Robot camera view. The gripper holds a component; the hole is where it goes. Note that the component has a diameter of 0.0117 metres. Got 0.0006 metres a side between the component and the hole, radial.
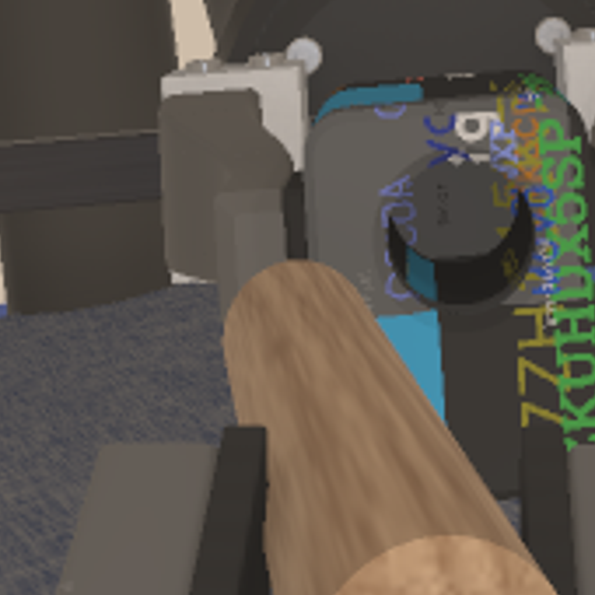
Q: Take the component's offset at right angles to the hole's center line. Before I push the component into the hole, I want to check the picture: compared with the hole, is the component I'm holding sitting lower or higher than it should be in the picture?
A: lower

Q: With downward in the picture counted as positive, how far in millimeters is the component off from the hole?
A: +6.0 mm

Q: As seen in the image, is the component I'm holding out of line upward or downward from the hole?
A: downward

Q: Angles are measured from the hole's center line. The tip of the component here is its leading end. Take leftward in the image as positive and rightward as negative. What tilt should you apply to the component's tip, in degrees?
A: -8°

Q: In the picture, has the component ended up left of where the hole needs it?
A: Yes

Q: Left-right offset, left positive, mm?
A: 13.5 mm

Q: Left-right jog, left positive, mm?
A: -13.5 mm
